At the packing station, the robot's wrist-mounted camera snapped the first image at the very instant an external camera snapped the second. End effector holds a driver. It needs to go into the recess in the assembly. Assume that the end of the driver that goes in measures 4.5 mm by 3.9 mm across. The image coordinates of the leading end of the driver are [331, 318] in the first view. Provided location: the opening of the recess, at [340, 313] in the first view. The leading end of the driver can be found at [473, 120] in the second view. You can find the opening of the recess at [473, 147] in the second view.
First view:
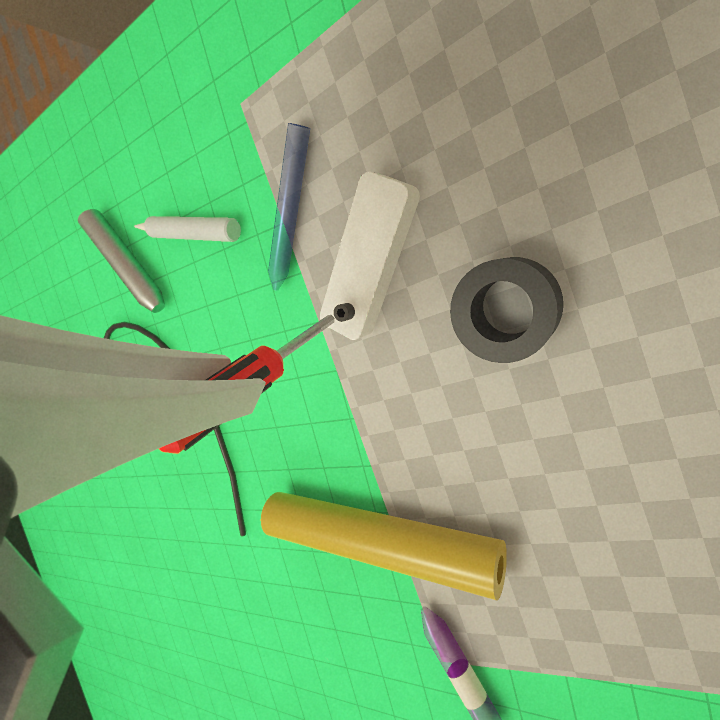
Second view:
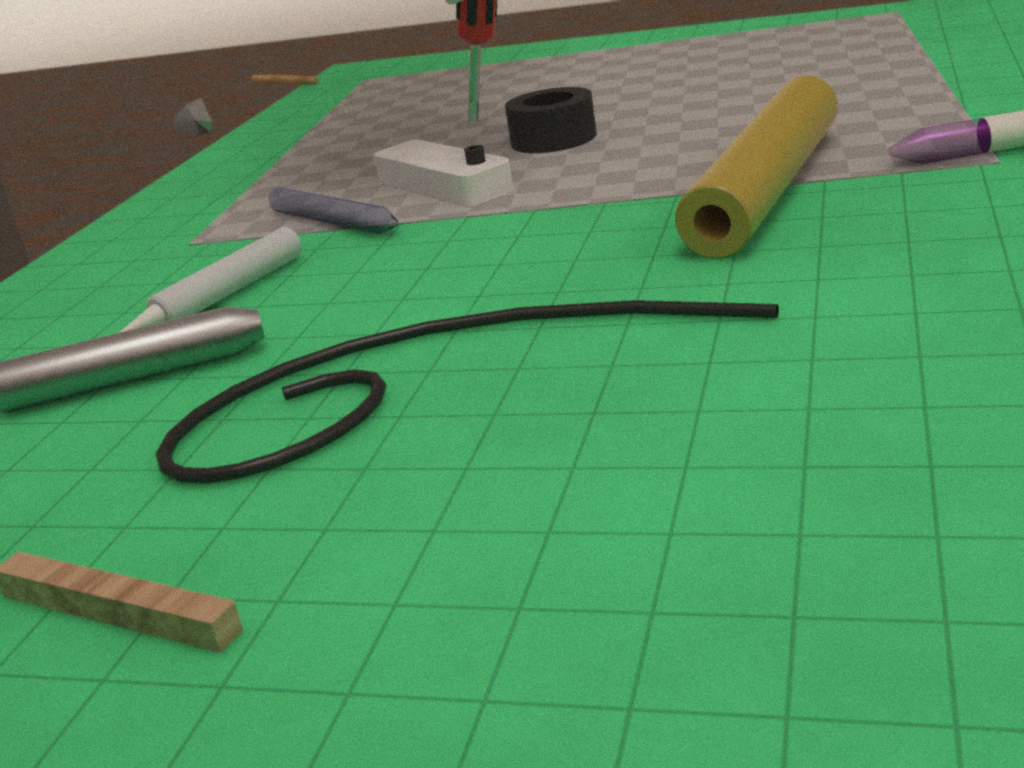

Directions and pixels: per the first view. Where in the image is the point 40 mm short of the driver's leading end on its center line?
[269, 362]
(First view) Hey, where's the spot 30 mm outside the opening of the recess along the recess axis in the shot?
[303, 322]
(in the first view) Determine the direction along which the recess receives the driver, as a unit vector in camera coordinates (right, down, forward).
[0.49, -0.23, 0.84]
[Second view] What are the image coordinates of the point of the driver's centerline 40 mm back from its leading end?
[475, 32]
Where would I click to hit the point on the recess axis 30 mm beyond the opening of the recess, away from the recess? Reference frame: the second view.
[461, 77]
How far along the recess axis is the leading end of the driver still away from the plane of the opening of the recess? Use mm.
11 mm
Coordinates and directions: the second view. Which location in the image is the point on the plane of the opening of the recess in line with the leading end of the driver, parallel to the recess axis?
[477, 146]
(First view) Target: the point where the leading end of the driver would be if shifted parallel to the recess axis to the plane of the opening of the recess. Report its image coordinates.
[344, 314]
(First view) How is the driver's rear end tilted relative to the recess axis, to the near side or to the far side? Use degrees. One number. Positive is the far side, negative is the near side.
13
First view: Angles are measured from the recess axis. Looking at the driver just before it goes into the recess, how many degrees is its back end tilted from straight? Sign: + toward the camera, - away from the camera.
-13°
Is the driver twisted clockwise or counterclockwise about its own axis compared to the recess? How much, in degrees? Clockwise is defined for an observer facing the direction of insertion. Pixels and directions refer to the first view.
Unclear from this view: somewhere between 16 deg clockwise and 14 deg counterclockwise. I'd look again from closer, or from another side.
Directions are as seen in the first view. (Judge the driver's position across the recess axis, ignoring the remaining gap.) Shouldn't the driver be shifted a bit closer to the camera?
No
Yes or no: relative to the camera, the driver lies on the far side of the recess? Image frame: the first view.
No
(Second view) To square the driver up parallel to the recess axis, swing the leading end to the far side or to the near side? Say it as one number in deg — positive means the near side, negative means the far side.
17
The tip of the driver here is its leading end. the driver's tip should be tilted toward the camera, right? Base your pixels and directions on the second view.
yes
